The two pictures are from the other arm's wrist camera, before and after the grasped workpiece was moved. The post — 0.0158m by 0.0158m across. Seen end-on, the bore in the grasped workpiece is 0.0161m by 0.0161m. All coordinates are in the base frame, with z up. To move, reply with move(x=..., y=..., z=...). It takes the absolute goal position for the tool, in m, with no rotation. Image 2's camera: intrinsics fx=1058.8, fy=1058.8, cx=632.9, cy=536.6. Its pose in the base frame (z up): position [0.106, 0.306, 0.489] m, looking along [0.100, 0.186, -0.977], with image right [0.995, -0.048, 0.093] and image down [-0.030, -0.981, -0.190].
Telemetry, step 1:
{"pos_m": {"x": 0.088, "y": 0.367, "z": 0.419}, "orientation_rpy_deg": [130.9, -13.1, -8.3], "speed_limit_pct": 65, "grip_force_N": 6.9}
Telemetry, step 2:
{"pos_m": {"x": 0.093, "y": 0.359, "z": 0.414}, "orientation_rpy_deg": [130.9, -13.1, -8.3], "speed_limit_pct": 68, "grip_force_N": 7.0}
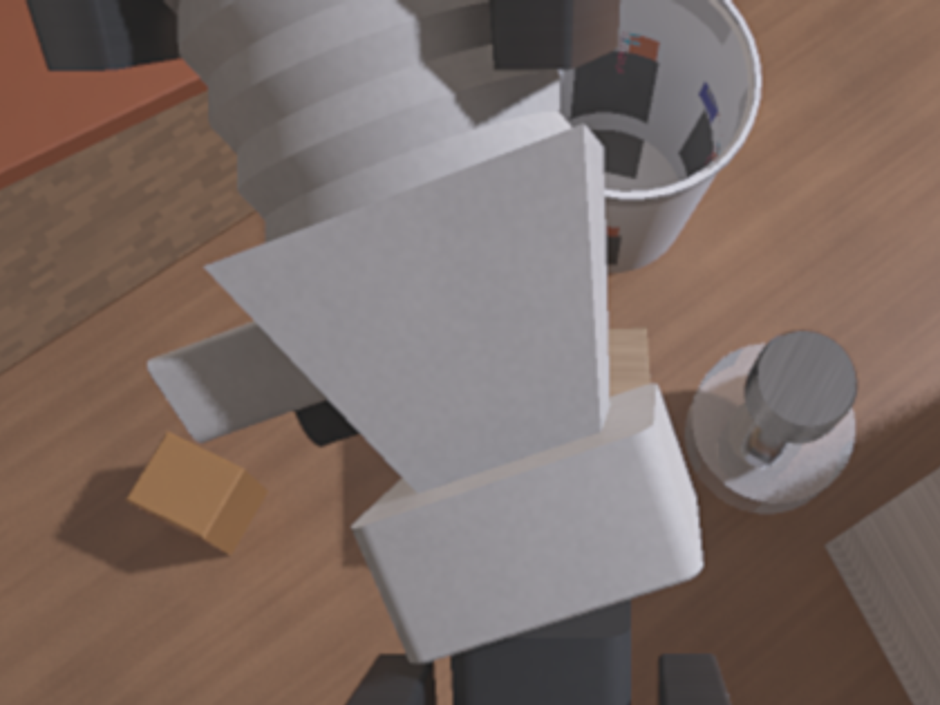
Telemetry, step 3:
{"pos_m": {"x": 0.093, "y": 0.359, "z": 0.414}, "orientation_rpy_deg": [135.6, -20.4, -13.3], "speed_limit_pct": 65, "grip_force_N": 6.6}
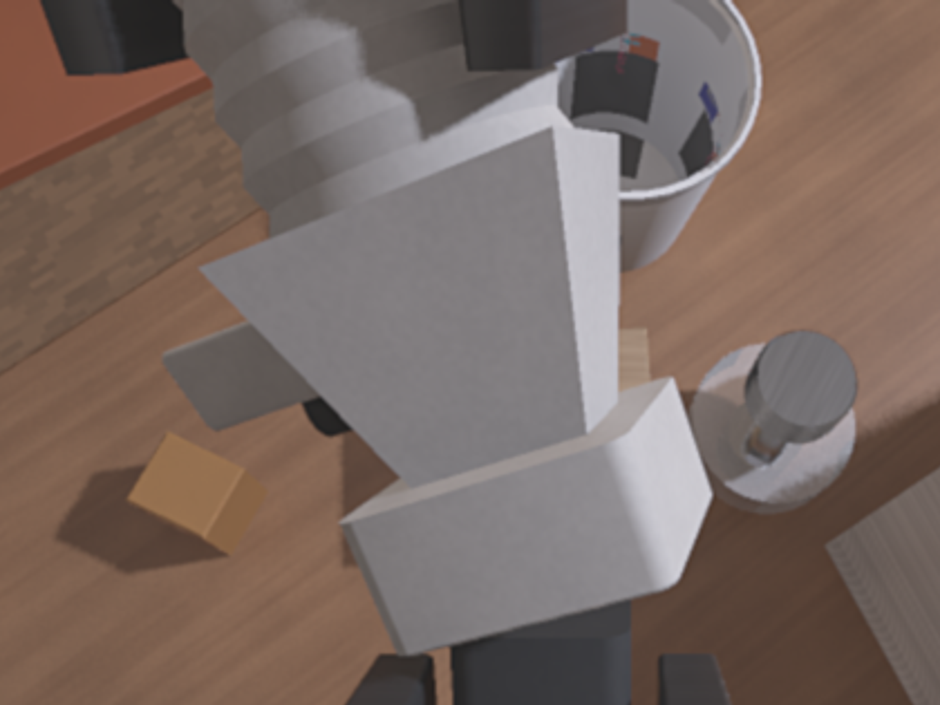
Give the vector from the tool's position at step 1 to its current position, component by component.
{"x": 0.005, "y": -0.008, "z": -0.005}
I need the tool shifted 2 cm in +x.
move(x=0.113, y=0.359, z=0.414)
